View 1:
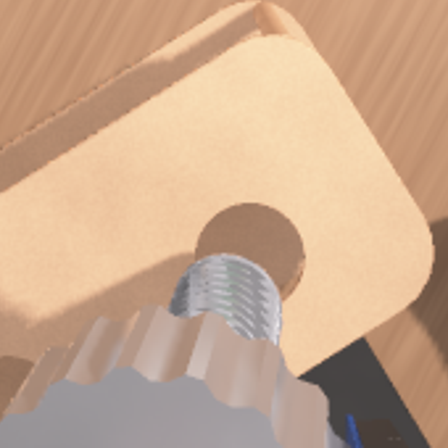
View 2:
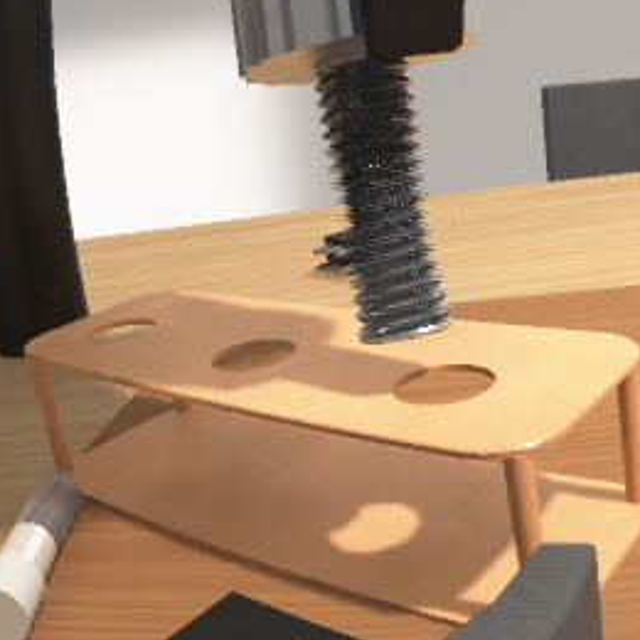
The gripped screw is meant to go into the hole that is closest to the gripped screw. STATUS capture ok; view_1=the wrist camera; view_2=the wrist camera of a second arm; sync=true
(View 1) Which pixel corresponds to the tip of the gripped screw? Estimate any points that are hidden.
(228, 306)
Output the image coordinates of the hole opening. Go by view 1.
(249, 258)
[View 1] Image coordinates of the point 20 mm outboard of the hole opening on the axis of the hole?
(260, 306)
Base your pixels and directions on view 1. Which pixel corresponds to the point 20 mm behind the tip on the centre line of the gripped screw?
(212, 360)
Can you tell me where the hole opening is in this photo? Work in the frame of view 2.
(443, 383)
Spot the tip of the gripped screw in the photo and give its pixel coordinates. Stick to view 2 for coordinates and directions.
(407, 333)
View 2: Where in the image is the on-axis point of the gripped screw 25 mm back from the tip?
(383, 207)
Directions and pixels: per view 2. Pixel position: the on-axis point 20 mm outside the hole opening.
(430, 286)
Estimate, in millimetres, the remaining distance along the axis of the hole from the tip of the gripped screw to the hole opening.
10.3 mm
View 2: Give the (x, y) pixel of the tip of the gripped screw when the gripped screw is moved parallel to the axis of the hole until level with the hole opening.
(414, 382)
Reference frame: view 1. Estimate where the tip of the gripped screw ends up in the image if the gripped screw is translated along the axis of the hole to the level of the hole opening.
(225, 281)
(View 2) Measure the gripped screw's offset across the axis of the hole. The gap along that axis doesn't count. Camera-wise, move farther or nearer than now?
Nearer
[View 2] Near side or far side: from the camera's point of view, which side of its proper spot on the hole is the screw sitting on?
Far side
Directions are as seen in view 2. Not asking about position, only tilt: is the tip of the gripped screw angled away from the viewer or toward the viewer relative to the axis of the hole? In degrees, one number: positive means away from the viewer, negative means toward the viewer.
-11
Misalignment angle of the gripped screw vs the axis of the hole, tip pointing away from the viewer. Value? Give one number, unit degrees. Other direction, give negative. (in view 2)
-11
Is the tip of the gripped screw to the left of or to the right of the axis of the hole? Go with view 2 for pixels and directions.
left
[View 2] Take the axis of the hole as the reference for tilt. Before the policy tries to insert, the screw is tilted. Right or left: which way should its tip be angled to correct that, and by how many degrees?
Left, 4 degrees
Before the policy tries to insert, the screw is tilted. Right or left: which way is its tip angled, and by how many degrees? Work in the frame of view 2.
Right, 4 degrees
